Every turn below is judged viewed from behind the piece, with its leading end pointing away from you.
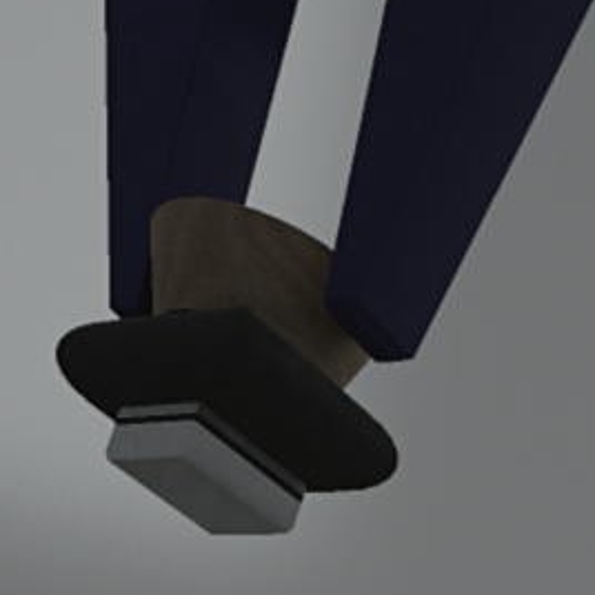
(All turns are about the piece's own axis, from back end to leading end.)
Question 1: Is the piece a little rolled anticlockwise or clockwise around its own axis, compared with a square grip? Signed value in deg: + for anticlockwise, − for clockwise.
-10

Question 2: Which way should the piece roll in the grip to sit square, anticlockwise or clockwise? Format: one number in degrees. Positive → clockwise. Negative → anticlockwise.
-10
